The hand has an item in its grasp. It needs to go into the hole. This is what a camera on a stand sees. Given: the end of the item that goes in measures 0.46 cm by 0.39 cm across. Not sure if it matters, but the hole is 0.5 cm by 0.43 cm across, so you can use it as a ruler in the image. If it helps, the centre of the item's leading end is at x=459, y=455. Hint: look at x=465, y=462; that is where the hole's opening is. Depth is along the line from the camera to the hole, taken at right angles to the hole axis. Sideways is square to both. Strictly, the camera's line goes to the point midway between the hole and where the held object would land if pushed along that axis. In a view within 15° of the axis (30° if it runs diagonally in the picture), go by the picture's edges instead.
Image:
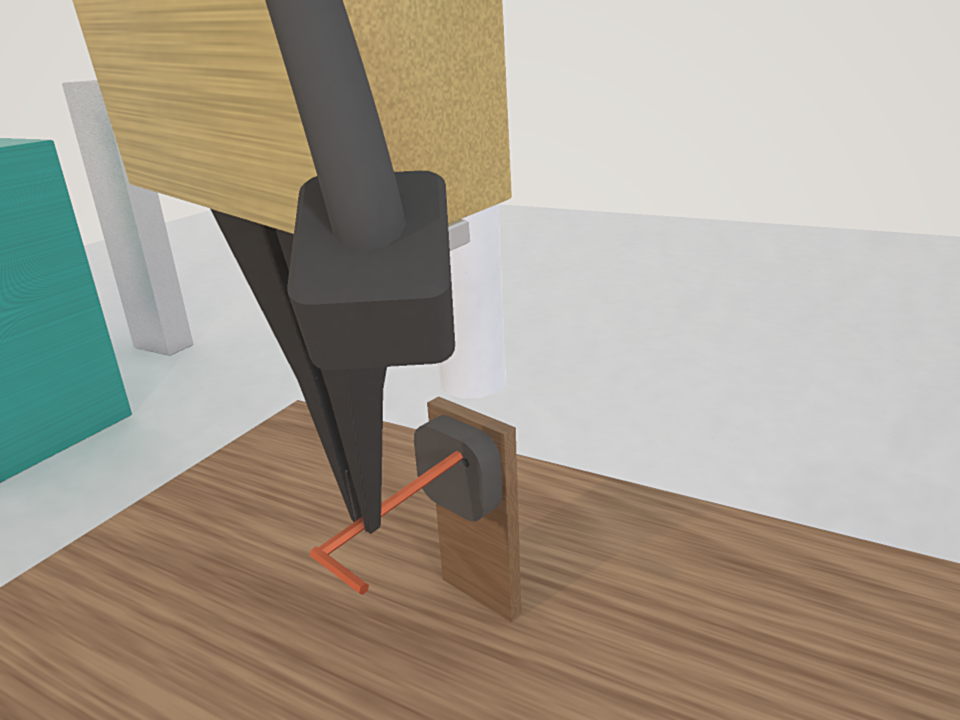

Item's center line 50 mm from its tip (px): x=369, y=518
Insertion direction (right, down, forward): [0.67, -0.34, 0.66]
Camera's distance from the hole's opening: 31.0 cm
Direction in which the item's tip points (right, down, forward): [0.67, -0.40, 0.62]
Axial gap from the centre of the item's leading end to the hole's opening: 3.2 mm
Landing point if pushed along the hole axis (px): x=464, y=452
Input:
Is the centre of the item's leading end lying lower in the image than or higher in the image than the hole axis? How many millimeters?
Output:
Higher, 4.0 mm
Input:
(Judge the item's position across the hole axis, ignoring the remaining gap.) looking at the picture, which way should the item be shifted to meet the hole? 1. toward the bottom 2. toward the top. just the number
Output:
1
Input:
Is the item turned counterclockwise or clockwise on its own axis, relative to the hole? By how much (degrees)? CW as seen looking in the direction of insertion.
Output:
Hard to tell from this view: somewhere between 28 degrees clockwise and 10 degrees counterclockwise. I'd look again from closer, or from another side.
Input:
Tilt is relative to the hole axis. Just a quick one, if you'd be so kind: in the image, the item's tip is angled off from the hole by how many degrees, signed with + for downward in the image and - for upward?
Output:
-3°
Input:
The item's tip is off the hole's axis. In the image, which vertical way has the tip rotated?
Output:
Up
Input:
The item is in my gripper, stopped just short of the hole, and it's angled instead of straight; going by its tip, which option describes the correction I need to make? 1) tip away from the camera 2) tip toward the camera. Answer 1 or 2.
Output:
1
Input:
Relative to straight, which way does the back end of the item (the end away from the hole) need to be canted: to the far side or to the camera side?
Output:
Camera side
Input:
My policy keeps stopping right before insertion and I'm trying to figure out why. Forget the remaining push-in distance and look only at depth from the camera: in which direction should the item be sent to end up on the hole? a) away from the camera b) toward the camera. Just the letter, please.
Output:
a
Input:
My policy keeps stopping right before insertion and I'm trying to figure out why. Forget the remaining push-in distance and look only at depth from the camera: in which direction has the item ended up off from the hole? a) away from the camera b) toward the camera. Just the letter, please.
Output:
b
